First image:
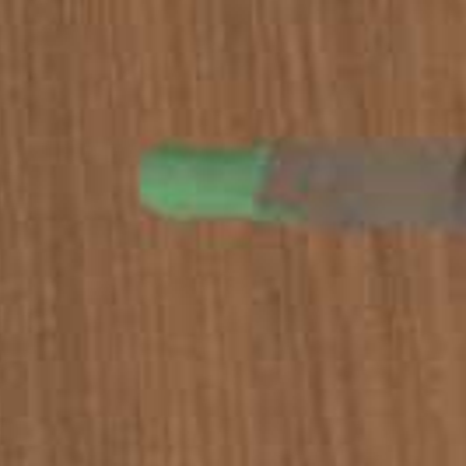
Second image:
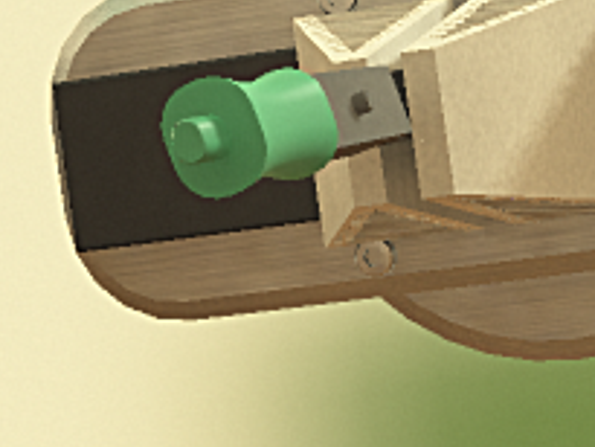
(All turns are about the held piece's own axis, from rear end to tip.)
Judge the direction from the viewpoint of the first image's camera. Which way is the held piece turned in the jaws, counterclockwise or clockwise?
Clockwise
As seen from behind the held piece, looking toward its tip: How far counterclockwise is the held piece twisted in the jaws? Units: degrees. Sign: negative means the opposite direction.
-14
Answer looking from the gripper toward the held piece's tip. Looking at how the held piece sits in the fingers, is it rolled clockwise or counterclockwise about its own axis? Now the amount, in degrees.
Clockwise, 14°
